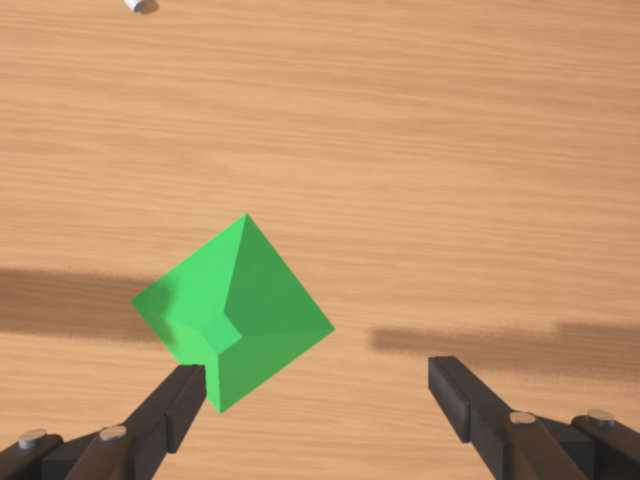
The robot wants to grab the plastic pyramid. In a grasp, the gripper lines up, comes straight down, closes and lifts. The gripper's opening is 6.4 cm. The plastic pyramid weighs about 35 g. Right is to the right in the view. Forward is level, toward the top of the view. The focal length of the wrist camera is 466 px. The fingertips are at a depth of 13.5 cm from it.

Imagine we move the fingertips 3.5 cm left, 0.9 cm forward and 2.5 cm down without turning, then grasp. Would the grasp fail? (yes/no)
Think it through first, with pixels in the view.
Open fingertips: (118, 325) and (307, 319)
Their height above the table: 3.0 cm
Way in: clear.
Between the pads: nothing. They close 0.4 cm short of it.
Answer: yes
